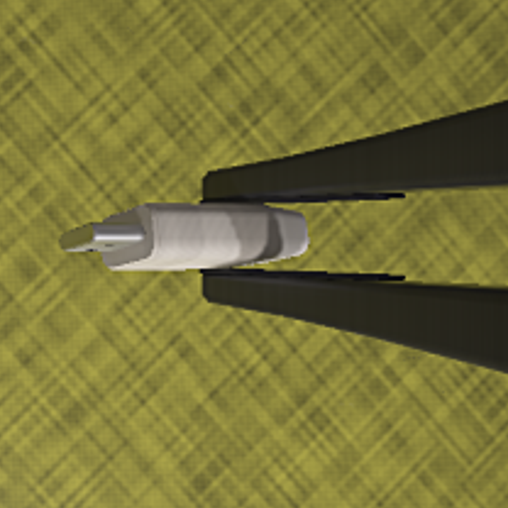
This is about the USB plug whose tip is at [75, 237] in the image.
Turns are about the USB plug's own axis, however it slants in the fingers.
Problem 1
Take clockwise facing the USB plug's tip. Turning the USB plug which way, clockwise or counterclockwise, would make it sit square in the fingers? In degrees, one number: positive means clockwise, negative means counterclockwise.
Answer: 11
